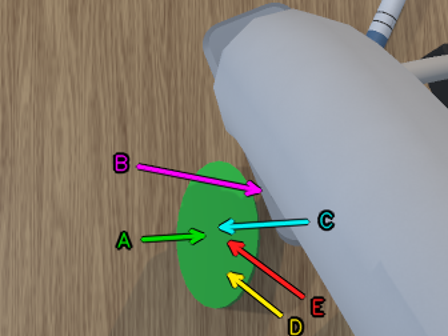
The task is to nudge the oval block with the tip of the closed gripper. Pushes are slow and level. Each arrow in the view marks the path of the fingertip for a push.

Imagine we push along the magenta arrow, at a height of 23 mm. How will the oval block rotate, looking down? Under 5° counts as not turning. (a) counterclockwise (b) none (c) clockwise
c
